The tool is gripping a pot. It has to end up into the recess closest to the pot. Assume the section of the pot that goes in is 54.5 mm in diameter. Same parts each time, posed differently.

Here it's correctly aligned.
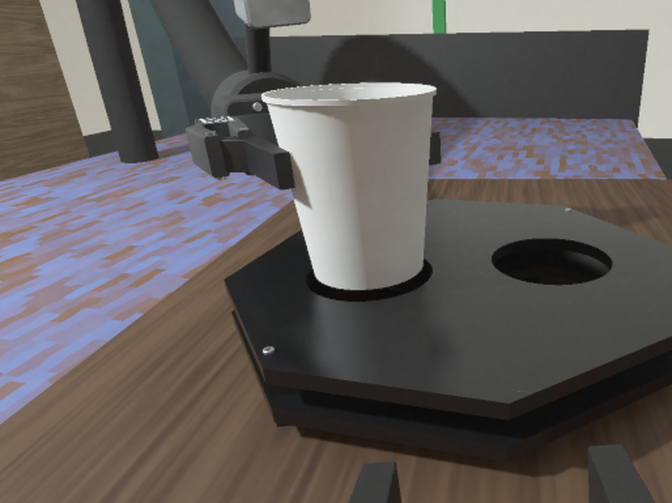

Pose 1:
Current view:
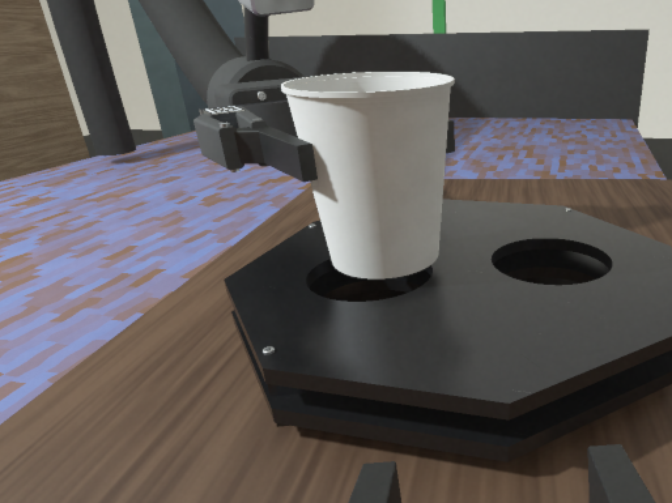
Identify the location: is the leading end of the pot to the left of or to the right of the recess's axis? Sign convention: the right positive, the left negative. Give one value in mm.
9
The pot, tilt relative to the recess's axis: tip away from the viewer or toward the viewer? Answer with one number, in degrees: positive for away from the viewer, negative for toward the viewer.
2
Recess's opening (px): [370, 272]
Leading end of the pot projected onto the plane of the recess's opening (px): [387, 268]
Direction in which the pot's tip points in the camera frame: [0.02, 0.89, 0.46]

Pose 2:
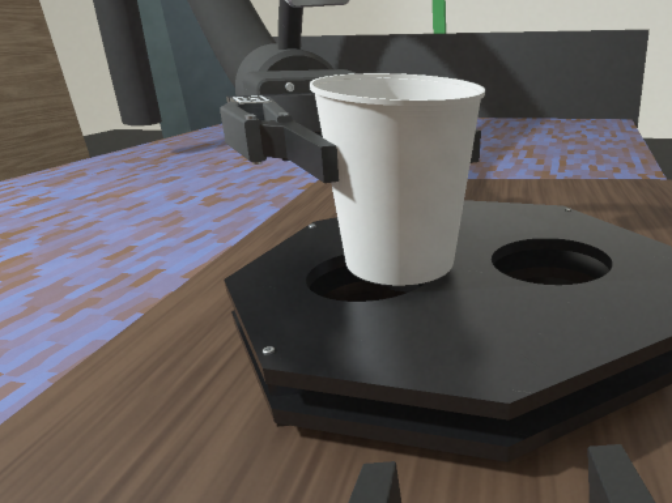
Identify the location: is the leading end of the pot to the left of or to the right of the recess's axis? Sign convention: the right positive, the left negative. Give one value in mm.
16
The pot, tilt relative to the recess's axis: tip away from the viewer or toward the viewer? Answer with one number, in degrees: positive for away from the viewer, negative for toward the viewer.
4
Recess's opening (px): [370, 272]
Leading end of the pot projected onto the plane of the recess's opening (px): [401, 270]
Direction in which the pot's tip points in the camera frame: [-0.05, 0.88, 0.47]

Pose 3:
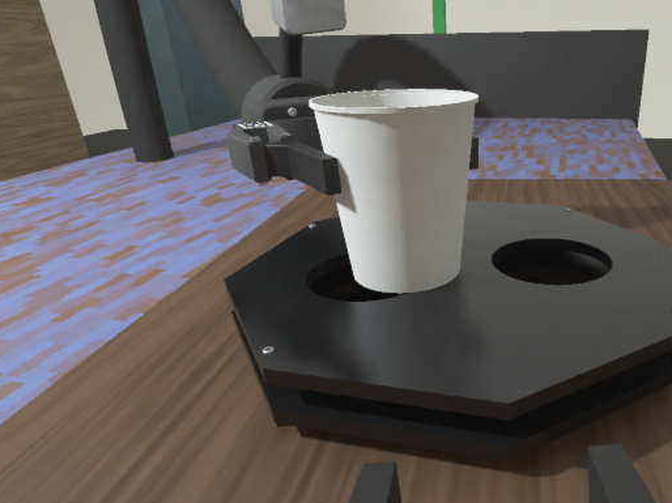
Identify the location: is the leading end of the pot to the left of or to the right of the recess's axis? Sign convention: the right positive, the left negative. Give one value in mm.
19
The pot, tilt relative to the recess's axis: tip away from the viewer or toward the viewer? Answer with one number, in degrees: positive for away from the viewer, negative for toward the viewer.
0
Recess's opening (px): [370, 272]
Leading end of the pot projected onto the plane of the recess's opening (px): [407, 269]
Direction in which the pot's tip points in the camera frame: [0.02, 0.90, 0.43]

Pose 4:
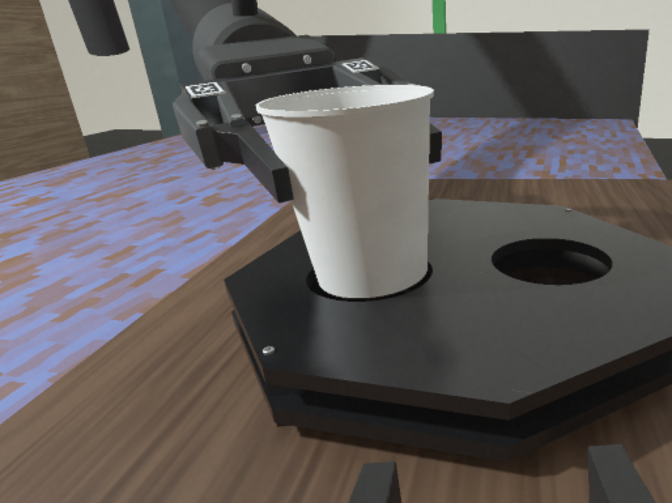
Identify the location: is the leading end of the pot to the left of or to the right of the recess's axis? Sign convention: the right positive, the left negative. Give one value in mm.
2
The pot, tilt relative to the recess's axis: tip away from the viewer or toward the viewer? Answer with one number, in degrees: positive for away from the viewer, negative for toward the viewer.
1
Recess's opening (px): [370, 272]
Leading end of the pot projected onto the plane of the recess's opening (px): [374, 275]
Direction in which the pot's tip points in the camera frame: [0.06, 0.89, 0.45]

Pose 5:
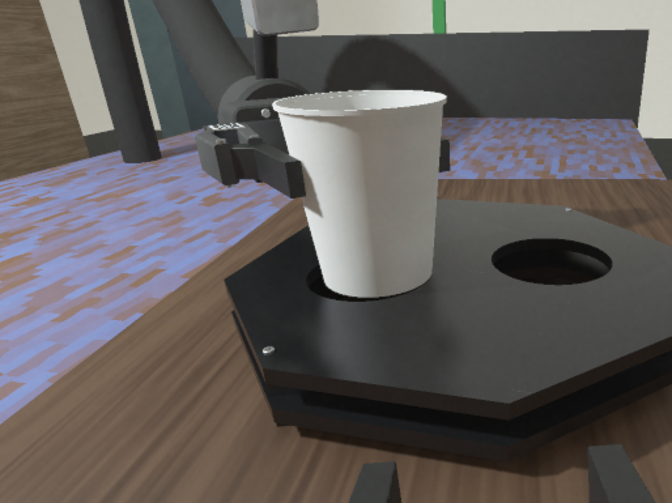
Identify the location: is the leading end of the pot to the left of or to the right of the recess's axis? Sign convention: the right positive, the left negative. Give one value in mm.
4
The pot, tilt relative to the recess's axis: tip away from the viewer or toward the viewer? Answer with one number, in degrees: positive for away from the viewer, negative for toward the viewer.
0
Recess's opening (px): [370, 272]
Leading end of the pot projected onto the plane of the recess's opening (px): [379, 273]
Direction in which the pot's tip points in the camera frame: [0.02, 0.90, 0.43]

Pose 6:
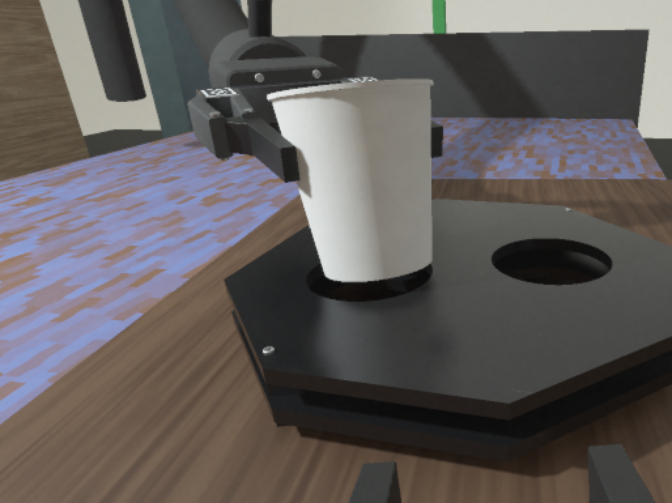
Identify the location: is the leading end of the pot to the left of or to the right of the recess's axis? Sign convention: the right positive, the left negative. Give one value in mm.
5
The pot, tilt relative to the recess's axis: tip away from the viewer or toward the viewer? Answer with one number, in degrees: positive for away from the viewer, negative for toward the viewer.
-9
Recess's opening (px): [370, 272]
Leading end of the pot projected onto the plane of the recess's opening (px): [379, 272]
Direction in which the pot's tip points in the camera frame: [0.10, 0.95, 0.30]
